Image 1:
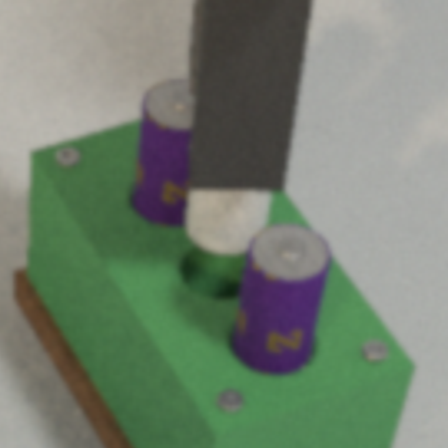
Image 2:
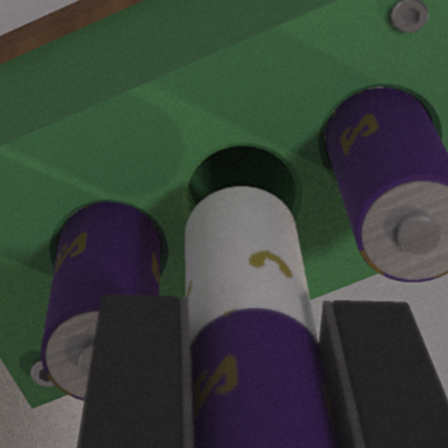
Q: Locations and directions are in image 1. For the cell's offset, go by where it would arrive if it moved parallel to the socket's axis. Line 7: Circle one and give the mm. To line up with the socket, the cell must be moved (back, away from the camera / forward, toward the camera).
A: Forward, toward the camera, 0.8 mm
